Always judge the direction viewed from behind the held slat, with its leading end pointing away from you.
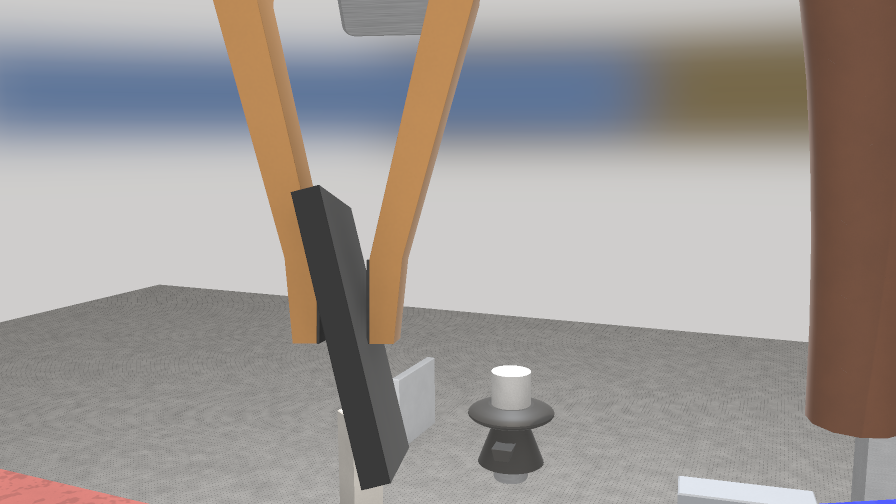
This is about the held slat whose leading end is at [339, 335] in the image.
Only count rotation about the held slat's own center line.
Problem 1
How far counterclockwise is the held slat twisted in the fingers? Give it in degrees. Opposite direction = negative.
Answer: -14

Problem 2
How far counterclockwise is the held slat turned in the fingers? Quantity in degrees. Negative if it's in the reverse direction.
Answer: -14
